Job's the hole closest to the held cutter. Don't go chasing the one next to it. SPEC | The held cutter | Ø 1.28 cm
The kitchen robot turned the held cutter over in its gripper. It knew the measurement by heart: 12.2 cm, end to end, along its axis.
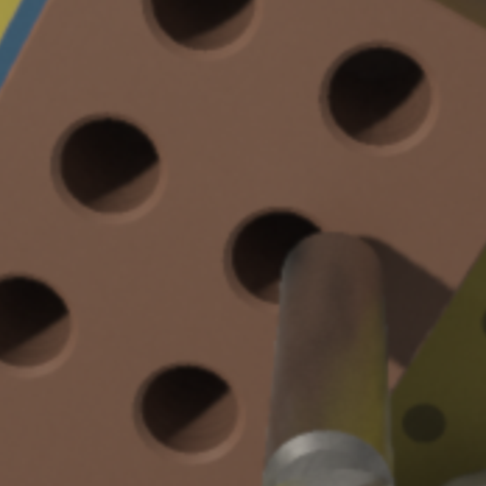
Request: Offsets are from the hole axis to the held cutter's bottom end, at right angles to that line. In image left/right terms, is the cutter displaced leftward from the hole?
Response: No
